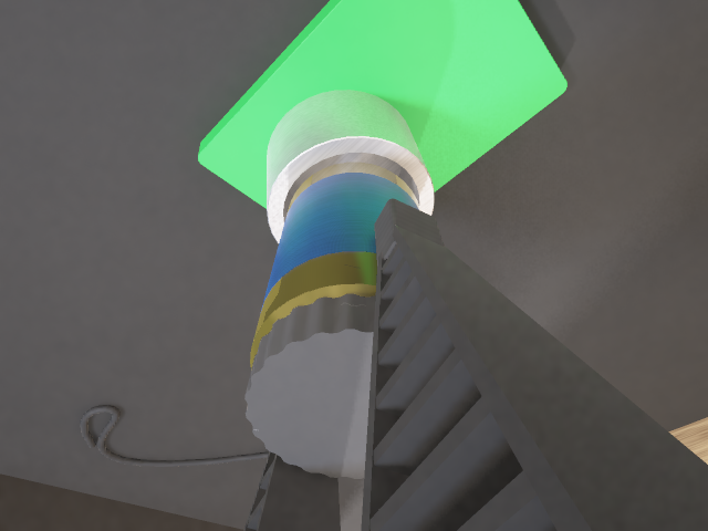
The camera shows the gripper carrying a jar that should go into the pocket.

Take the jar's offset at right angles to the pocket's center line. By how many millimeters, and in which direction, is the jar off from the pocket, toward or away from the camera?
0.9 mm away from the camera
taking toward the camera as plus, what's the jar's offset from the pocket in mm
-0.9 mm
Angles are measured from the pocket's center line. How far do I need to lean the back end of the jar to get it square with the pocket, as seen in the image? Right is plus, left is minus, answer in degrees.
5°
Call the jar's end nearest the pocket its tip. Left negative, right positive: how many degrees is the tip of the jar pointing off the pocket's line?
5°
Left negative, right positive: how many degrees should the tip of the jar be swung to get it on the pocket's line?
-5°
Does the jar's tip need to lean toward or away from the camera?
It needs to lean toward the camera.
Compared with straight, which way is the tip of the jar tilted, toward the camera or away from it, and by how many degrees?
Away from the camera, 13°
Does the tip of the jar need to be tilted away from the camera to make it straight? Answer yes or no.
no
